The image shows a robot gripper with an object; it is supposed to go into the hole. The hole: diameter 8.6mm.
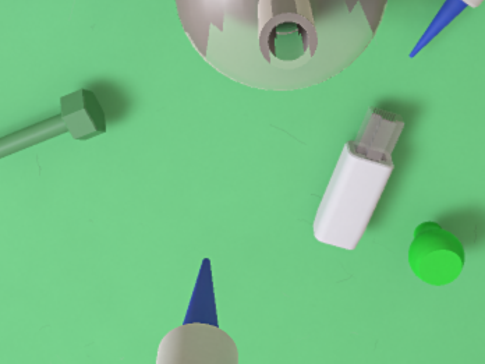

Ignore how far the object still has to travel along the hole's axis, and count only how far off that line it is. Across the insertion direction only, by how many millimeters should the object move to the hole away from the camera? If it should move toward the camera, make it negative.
-23.7 mm
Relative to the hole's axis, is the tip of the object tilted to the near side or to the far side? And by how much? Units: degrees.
0.0°
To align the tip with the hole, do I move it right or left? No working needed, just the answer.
Right
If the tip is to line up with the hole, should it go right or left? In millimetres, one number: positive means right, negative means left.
15.8
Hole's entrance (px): (288, 41)
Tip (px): (206, 261)
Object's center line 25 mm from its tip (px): (197, 356)
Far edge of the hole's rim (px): (288, 60)
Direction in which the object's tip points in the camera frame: [0.01, -0.47, 0.88]
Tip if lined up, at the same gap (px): (300, 135)
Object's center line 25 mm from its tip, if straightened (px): (198, 356)
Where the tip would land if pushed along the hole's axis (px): (215, 144)
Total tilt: 0.2°
